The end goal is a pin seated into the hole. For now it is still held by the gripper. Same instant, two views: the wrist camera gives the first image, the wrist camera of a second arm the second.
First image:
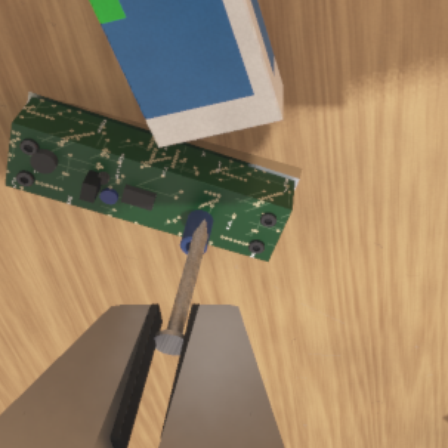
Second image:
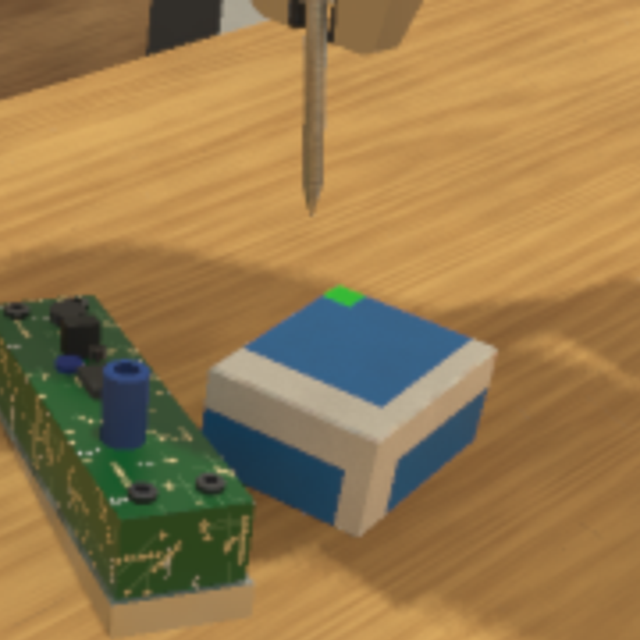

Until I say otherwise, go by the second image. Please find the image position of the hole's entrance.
[126, 369]

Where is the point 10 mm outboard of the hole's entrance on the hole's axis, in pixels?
[130, 308]

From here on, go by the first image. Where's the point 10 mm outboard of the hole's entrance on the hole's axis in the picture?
[186, 272]

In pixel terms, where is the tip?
[204, 220]

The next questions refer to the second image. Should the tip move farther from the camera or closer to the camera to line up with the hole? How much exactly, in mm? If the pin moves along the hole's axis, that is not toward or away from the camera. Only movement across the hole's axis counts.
12.9 mm closer

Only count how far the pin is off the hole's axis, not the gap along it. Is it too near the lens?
No

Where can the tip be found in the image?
[311, 216]

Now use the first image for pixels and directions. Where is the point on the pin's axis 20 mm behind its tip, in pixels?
[185, 290]

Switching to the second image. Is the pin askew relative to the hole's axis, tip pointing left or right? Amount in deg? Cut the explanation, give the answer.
6° right

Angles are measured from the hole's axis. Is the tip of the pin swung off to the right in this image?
Yes.

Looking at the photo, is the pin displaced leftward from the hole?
No

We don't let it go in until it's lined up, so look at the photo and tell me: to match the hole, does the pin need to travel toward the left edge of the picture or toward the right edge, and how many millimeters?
Toward the left edge, 26.6 mm

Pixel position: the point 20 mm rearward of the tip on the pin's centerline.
[314, 81]

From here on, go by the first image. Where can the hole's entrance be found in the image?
[193, 247]

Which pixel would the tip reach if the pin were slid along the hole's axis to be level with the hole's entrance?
[218, 165]

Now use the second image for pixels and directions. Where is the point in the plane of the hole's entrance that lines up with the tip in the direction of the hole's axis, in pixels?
[294, 347]

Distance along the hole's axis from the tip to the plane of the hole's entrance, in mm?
21.5 mm

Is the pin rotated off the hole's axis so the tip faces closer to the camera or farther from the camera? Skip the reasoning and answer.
farther

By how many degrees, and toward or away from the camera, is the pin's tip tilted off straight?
3 degrees, away from the camera.
